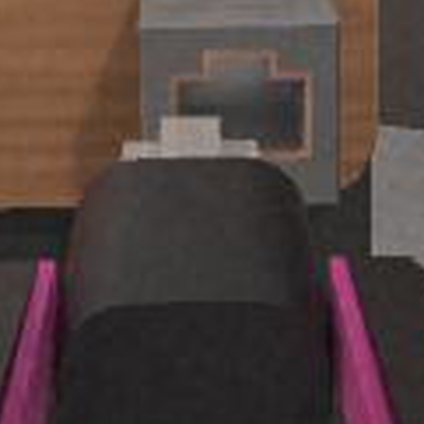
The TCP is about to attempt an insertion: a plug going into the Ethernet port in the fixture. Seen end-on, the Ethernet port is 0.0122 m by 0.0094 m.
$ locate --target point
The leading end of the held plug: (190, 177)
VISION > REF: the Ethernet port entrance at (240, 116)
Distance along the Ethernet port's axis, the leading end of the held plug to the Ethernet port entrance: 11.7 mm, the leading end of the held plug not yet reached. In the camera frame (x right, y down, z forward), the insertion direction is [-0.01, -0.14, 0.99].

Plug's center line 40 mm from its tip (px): (194, 391)
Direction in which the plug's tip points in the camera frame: [0.01, -0.11, 0.99]
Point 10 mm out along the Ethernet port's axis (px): (246, 152)
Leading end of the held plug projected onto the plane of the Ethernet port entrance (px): (188, 133)
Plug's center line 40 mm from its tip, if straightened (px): (204, 410)

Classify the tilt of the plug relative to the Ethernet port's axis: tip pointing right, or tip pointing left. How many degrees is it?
Right, 1°

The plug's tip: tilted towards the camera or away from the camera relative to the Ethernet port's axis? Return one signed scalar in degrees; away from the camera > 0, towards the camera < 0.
2

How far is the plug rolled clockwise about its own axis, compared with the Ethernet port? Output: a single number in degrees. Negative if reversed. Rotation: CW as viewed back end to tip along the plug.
0

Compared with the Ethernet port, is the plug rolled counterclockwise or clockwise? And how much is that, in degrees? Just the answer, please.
0°
